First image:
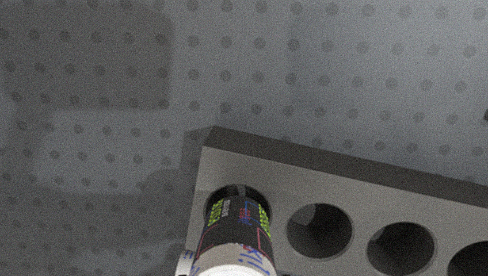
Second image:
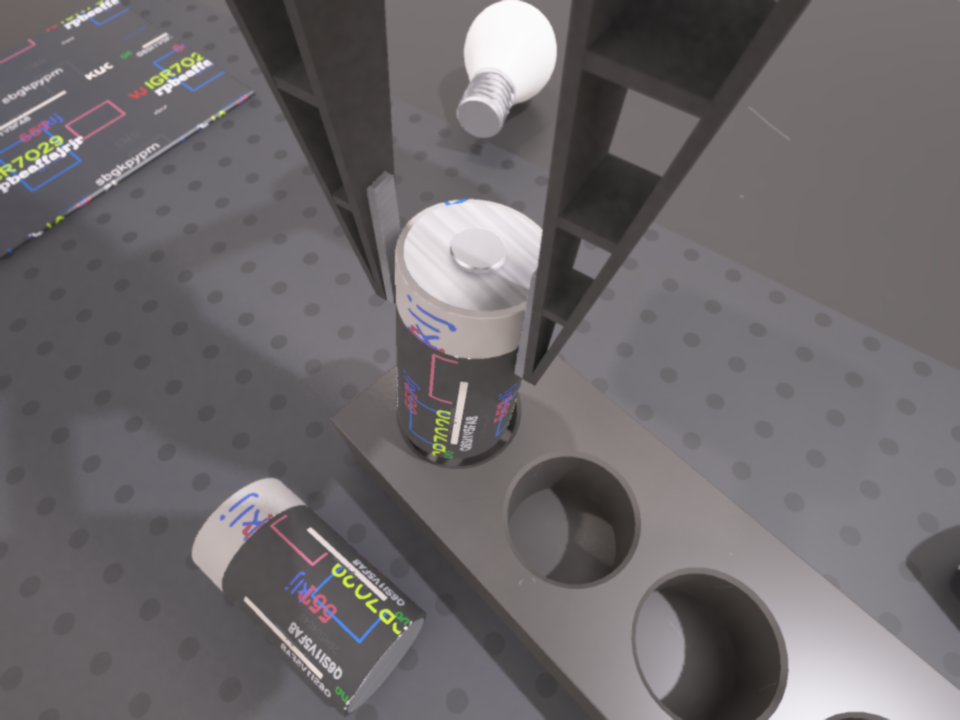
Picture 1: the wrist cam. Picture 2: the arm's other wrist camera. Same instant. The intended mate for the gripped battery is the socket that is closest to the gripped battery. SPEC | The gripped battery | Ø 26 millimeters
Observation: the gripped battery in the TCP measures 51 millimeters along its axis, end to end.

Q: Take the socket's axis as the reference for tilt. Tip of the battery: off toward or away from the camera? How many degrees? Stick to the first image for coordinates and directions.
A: Away, 9°

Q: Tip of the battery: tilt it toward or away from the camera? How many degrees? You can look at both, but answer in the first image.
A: Toward, 9°

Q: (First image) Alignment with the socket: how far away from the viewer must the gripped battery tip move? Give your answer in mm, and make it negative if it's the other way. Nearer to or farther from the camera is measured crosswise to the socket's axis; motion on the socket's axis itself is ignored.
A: -1.8

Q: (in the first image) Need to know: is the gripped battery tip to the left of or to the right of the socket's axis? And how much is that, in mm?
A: right, 0.5 mm

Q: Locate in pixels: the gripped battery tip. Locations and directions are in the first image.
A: (237,225)

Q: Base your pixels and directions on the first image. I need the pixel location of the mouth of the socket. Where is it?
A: (237,215)

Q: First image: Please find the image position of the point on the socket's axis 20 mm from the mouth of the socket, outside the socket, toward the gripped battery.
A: (232,245)

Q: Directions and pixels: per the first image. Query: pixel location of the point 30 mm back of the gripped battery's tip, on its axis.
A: (234,267)

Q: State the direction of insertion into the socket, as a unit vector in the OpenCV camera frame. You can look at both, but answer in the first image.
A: [0.07, -0.32, 0.95]

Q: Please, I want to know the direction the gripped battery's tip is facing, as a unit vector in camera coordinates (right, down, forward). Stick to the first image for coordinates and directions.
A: [0.01, -0.17, 0.99]

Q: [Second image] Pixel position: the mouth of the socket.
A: (458,408)

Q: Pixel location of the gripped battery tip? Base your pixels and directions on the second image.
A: (454,407)

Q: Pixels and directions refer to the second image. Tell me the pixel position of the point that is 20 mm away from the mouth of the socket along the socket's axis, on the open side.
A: (453,369)

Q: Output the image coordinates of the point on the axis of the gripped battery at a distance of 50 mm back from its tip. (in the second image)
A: (477,253)

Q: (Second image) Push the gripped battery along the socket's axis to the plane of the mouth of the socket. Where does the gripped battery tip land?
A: (455,415)

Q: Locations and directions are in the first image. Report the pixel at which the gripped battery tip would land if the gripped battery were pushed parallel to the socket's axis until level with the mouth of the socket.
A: (238,218)

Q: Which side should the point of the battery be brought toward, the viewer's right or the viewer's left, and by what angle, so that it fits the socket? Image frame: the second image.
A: The viewer's right, 9°

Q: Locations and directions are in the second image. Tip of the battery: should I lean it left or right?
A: Right.
